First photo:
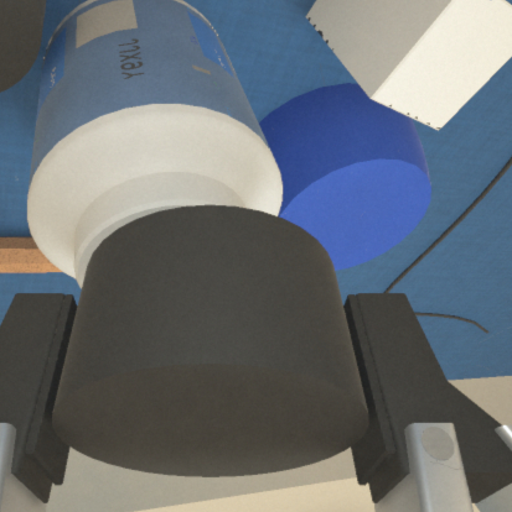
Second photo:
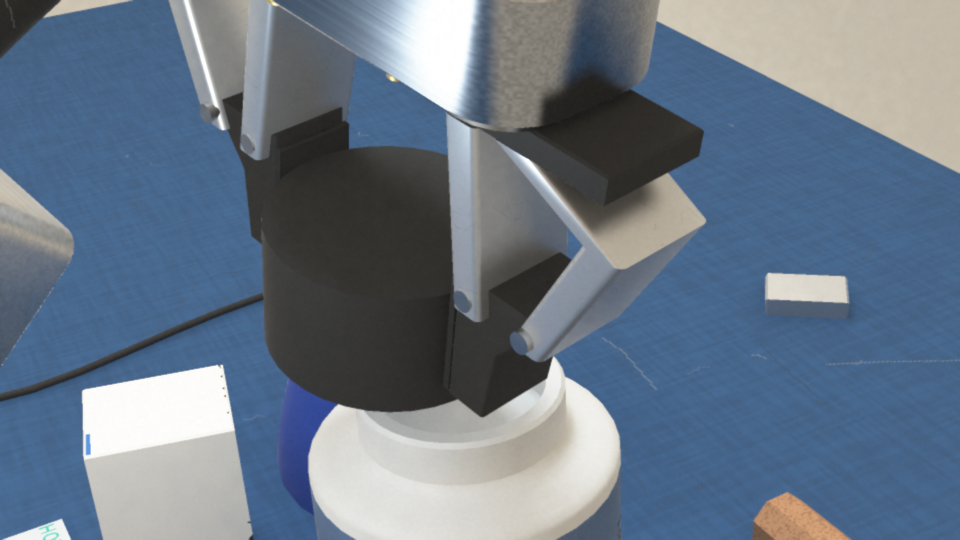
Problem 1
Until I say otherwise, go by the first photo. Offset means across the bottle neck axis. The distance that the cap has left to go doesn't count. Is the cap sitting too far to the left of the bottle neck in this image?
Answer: No

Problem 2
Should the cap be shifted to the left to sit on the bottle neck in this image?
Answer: Yes

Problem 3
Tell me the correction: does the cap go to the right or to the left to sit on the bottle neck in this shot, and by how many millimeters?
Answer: To the left, 8.5 millimeters

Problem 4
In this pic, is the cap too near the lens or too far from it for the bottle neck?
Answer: Too near

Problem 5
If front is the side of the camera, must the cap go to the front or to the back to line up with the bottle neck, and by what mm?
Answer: To the back, 12.2 mm.

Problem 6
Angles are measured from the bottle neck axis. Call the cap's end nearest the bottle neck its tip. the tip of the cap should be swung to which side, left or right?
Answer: left

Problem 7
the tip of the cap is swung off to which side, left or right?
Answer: right
